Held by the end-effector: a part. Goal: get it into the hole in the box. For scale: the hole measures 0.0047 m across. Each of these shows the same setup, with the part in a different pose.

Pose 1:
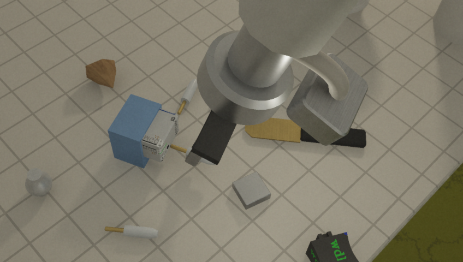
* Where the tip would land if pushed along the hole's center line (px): (170, 145)
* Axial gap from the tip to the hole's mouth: 0.0002 m

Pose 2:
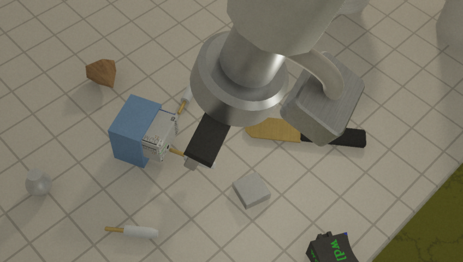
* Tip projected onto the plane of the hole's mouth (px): (168, 148)
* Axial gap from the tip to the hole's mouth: 0.0020 m
